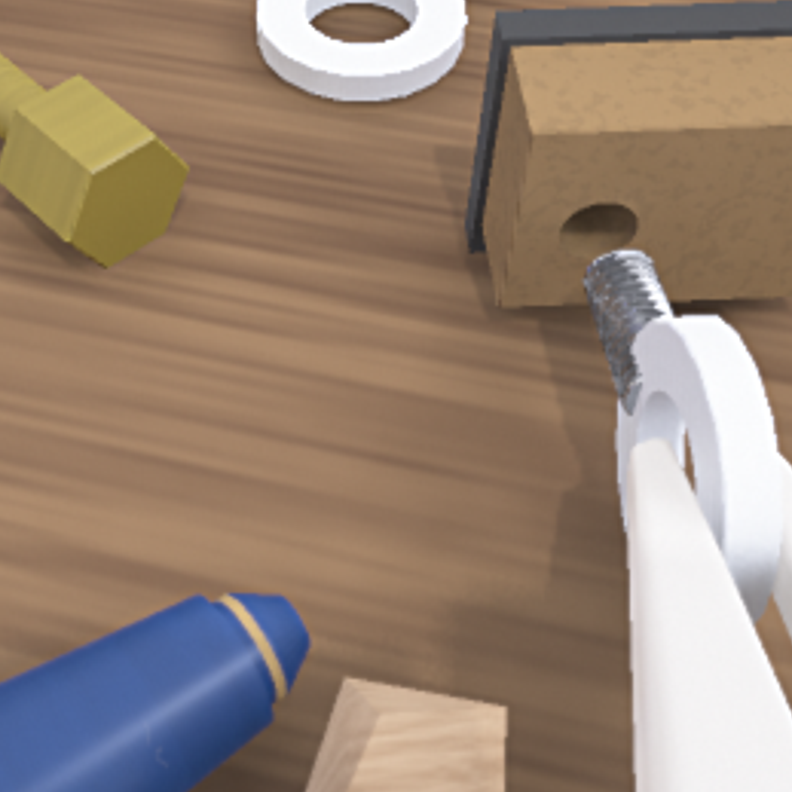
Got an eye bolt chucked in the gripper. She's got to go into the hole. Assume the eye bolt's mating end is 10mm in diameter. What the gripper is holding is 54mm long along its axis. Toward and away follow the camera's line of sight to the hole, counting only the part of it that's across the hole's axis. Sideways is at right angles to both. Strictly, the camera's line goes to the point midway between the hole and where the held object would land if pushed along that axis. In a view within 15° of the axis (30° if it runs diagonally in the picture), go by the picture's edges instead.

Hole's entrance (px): (598, 231)
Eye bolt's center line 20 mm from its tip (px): (655, 381)
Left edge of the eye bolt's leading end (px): (583, 284)
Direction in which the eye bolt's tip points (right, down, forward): [-0.06, -0.74, 0.67]
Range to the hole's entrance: 19.1 cm
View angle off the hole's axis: 47 deg
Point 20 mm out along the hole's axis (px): (627, 339)
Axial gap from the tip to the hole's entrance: 7 mm
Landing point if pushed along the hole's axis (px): (607, 234)
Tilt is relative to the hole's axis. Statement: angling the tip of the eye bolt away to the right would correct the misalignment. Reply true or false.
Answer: true
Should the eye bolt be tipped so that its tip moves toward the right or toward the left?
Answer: Its tip should move toward the right.
